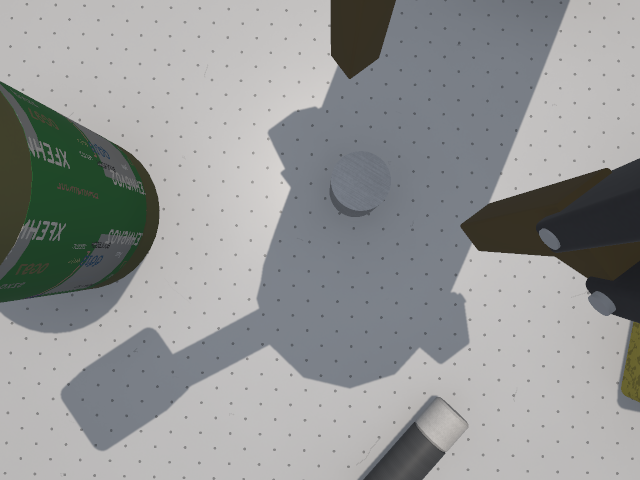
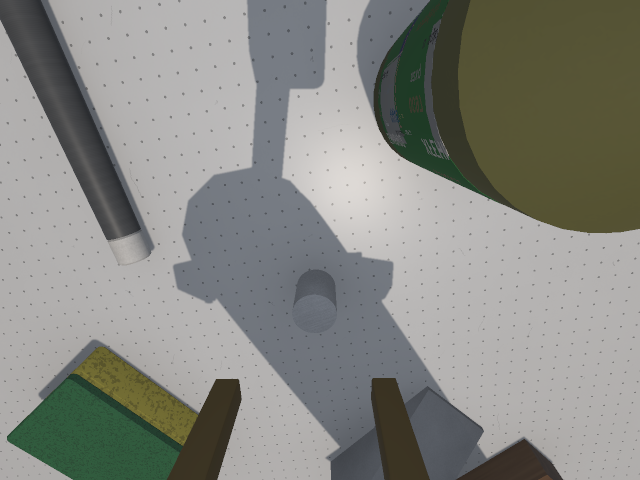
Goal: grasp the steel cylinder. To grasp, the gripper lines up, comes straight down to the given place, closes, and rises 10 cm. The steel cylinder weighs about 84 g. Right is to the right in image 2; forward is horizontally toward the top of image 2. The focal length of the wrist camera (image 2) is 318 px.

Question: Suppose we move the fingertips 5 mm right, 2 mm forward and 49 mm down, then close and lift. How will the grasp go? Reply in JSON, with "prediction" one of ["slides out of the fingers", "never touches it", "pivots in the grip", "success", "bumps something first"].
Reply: {"prediction": "slides out of the fingers"}

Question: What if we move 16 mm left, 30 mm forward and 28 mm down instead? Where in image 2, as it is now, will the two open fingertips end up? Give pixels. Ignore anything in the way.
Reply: (217, 292) and (333, 290)

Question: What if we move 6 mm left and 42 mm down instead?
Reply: (248, 329) and (349, 328)

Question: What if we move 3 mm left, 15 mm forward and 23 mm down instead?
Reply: (244, 326) and (360, 325)

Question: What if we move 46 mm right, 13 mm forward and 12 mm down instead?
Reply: (348, 346) and (474, 345)
